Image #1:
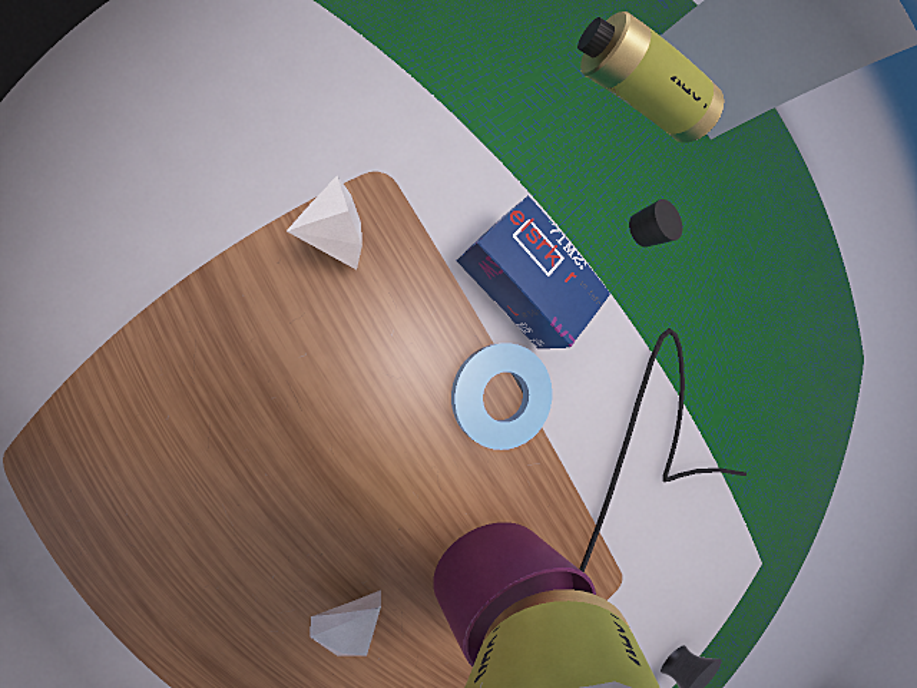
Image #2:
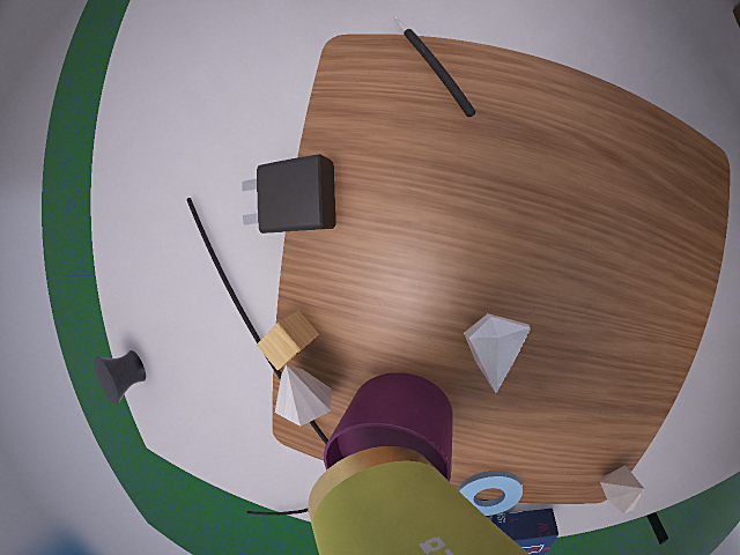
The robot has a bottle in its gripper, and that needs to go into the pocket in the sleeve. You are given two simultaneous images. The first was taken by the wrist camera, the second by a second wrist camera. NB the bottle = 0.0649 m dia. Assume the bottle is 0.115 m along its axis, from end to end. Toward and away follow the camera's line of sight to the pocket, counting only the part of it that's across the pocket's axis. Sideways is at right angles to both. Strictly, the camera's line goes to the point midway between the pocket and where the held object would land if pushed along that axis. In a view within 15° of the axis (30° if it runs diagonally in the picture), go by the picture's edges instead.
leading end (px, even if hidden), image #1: (556,651)
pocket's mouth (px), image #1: (535,628)
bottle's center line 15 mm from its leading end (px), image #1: (557,667)
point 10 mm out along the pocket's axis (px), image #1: (545,640)
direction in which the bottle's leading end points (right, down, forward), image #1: [0.22, 0.30, 0.93]
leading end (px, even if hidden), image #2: (373,497)
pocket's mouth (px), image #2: (384,472)
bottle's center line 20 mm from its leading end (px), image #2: (388,522)
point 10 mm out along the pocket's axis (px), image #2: (380,485)
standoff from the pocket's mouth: 0.0182 m
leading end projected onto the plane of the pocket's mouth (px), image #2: (381,472)
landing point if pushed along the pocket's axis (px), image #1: (537,628)

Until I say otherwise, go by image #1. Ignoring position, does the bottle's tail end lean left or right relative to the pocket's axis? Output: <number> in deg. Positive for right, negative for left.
-16.6

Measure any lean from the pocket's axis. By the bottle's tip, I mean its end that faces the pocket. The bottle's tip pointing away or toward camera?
away

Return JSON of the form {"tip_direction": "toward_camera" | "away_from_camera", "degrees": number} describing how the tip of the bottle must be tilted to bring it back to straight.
{"tip_direction": "toward_camera", "degrees": 30.2}

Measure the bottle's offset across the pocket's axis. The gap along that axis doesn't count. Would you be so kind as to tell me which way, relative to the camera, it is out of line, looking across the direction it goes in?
Away from the camera

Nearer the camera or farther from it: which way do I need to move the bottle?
Nearer the camera.
